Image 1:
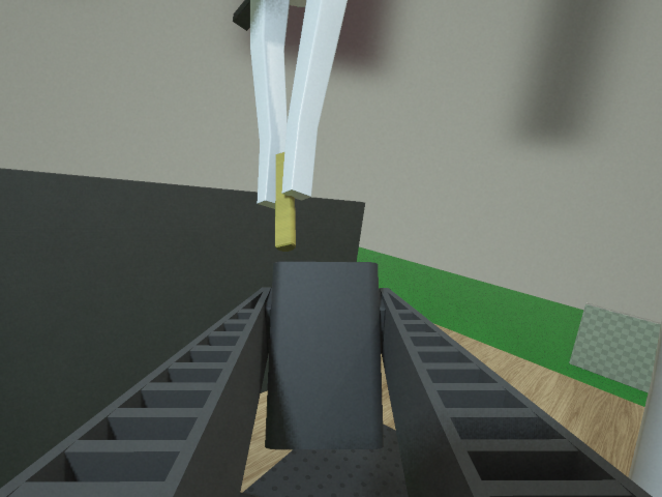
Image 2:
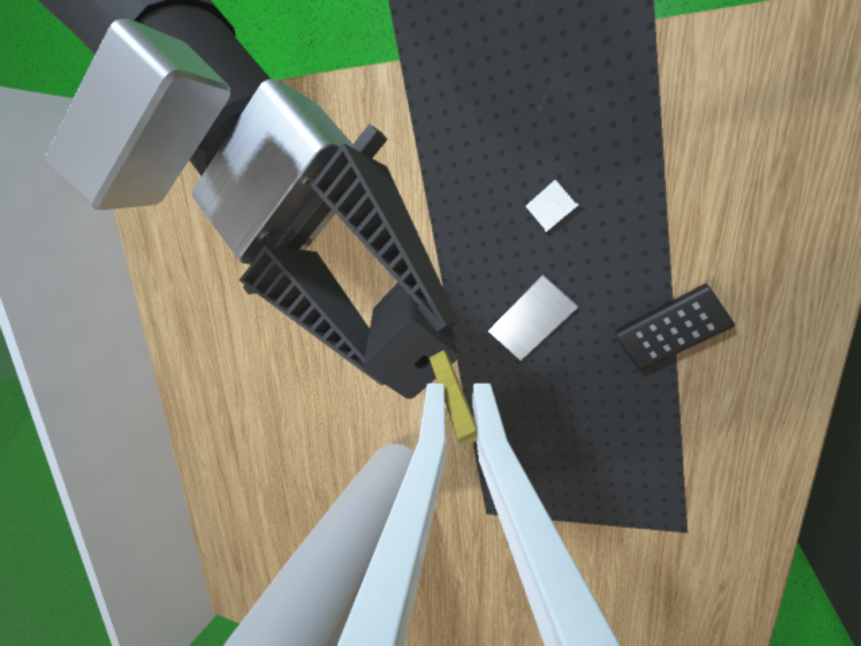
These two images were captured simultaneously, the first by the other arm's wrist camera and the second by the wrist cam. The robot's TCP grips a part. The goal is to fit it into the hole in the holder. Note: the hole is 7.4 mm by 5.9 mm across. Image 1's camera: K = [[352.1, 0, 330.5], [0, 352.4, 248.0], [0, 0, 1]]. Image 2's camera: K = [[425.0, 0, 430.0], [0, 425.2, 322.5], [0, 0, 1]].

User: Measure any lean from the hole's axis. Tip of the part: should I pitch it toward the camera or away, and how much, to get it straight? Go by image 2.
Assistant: Away, 5°
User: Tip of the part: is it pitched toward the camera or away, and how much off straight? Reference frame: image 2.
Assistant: Toward, 5°
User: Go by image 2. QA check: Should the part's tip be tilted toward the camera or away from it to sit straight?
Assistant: The tip should be tilted 5° away from the camera.
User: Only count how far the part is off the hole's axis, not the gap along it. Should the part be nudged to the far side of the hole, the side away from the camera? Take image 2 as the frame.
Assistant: Yes
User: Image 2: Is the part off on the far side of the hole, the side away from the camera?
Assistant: No
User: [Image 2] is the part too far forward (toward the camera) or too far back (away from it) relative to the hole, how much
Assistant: too far forward, 8.3 mm
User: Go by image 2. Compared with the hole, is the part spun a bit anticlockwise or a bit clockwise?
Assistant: clockwise
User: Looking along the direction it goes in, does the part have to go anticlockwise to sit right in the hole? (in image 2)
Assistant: Yes
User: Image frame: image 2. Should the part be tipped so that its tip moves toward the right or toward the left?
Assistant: Its tip should move toward the right.
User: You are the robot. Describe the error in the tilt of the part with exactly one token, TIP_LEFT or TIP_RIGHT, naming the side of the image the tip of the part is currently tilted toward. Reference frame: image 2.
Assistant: TIP_LEFT
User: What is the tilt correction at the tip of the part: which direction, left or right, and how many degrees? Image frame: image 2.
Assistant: Right, 10°
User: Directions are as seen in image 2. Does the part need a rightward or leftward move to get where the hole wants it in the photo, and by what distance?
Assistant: Leftward, 6.7 mm
